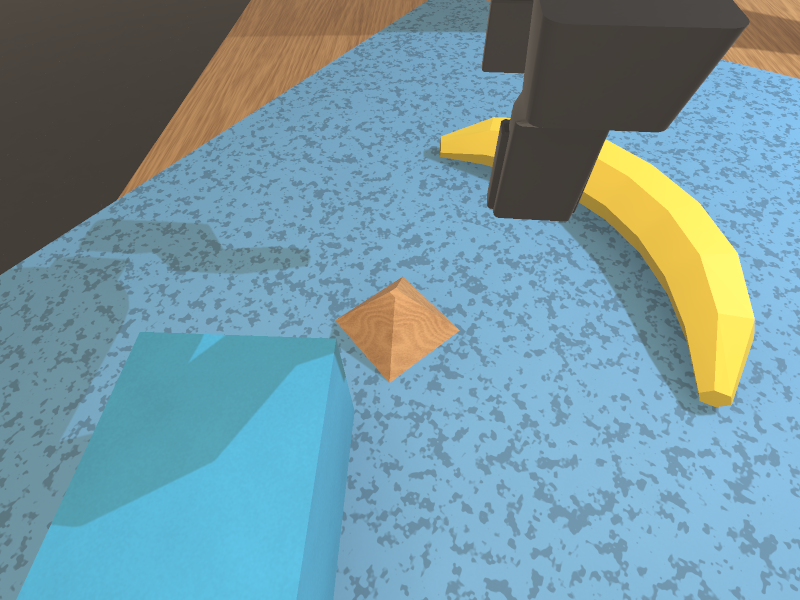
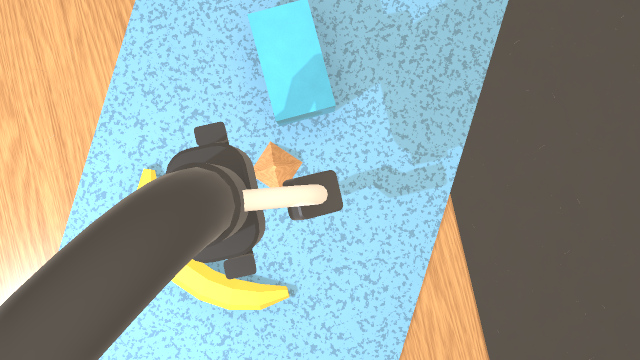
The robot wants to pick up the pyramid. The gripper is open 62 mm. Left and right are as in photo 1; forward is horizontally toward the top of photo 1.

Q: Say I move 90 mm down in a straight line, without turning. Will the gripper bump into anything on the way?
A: Yes
